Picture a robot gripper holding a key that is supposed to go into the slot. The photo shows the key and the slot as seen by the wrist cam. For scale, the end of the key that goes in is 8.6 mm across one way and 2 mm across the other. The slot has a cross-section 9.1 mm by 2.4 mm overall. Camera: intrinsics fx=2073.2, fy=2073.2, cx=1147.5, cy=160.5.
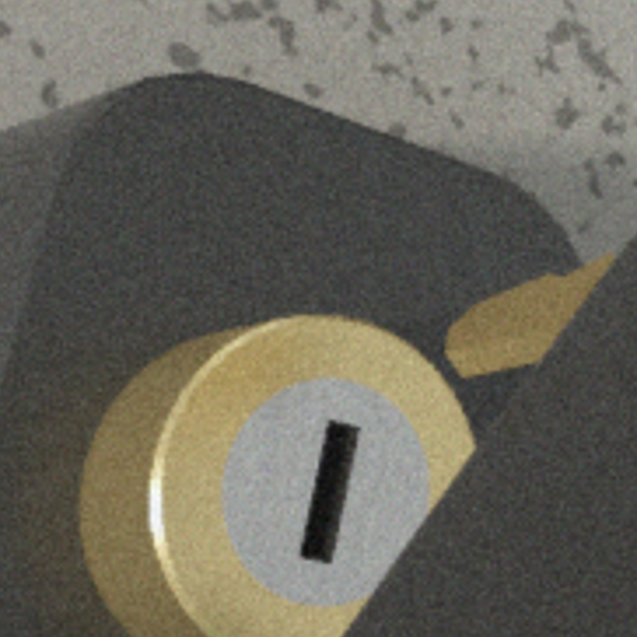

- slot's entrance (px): x=329, y=491
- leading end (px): x=470, y=329
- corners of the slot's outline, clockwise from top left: x=327, y=418, x=360, y=427, x=331, y=564, x=298, y=557
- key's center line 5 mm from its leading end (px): x=517, y=318
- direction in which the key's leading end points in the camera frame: [-0.79, 0.19, 0.59]
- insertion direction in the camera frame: [-0.79, 0.16, 0.59]
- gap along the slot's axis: 9.8 mm
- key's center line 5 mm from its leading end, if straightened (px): x=517, y=320
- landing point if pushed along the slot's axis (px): x=383, y=346

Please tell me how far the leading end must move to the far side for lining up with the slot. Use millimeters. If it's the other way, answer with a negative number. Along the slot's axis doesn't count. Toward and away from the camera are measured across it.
-5.2

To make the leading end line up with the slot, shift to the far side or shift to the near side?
near side

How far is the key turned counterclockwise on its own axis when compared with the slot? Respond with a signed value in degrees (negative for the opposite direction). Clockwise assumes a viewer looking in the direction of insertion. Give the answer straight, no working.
-37

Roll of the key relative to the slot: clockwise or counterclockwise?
clockwise
